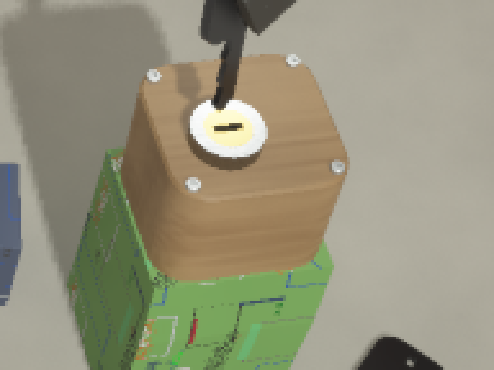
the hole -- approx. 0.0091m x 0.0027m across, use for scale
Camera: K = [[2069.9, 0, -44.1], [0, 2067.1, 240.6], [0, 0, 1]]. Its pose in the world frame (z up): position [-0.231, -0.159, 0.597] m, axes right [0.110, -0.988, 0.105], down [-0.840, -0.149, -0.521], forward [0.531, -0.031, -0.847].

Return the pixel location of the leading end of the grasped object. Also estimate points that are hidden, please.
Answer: (219, 108)

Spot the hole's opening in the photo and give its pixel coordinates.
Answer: (228, 127)

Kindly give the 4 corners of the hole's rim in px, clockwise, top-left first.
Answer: (212, 126), (242, 122), (244, 129), (214, 133)

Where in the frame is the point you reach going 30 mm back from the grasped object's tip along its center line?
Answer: (234, 28)

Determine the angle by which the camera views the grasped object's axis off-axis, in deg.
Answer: 48°

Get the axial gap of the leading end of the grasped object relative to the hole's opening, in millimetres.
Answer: 9.6 mm

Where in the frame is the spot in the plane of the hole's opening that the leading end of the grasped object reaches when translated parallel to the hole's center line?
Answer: (213, 131)

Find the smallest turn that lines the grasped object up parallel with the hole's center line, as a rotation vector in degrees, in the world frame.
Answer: [3, -5, 0]

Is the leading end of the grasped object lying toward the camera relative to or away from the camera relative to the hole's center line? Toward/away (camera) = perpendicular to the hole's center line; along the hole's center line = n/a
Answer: toward

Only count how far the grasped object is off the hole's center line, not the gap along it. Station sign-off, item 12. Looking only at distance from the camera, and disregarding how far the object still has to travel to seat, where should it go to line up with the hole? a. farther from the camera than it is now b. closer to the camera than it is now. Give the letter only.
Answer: a

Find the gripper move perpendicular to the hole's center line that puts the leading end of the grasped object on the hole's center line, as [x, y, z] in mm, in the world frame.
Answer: [2.0, -4.4, -0.1]

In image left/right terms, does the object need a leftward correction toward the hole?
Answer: No

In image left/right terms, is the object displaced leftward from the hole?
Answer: Yes

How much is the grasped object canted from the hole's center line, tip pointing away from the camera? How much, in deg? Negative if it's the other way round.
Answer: -5

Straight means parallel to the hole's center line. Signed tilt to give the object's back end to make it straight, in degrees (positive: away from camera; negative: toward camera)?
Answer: -5°

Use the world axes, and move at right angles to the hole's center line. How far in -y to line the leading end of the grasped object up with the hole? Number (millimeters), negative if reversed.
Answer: 4.4

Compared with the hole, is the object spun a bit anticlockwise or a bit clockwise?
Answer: anticlockwise

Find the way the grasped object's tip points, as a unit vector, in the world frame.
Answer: [-0.19, -0.08, -0.98]
